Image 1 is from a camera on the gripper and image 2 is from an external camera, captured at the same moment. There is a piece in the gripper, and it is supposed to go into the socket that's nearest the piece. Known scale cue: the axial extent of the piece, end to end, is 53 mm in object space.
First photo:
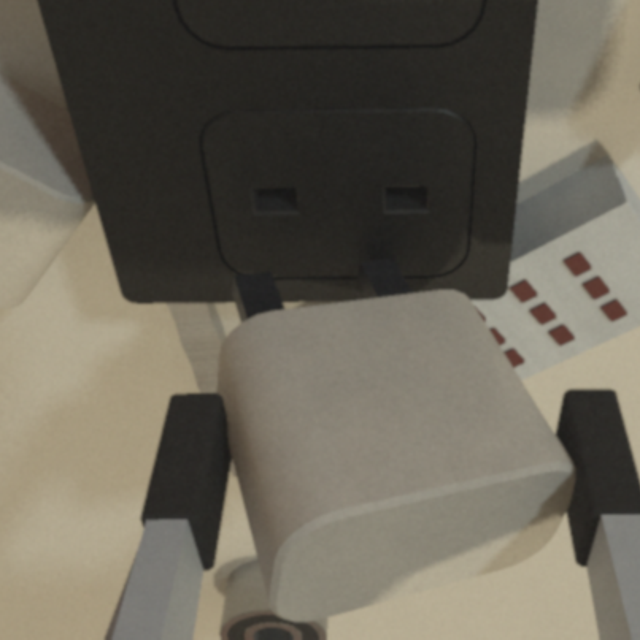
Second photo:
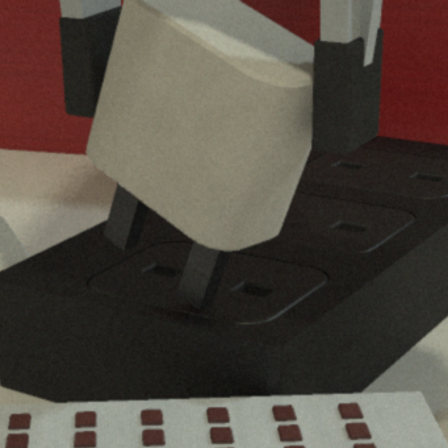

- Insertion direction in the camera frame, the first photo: [-0.01, -0.61, 0.79]
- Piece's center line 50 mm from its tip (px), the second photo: [228, 41]
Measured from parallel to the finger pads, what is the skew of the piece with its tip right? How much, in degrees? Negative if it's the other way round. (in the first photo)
-20
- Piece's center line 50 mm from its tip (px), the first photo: [423, 525]
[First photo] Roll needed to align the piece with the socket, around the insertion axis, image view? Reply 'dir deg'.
ccw 10
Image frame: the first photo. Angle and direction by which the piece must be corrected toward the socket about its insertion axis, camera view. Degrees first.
10° counterclockwise
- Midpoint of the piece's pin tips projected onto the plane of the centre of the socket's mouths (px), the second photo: [156, 293]
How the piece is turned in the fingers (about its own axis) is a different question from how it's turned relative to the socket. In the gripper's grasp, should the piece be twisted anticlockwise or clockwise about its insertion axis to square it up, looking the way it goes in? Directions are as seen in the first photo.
Anticlockwise
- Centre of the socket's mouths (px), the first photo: [341, 200]
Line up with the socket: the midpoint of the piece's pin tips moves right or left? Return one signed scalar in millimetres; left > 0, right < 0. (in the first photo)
-3.4
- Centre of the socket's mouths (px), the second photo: [207, 279]
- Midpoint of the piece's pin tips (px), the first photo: [314, 273]
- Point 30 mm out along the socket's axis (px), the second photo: [207, 137]
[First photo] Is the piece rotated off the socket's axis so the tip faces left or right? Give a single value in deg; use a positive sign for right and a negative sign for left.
-20
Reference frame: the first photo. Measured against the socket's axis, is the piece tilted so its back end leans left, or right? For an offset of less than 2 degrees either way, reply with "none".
Right
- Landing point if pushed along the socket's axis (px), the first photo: [316, 255]
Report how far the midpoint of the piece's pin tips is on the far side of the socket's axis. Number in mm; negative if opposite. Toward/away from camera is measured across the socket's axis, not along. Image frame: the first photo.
12.5
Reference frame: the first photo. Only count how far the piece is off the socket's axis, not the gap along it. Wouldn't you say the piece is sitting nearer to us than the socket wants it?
No
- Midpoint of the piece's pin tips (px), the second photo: [155, 271]
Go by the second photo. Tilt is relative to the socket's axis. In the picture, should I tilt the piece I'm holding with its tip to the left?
No
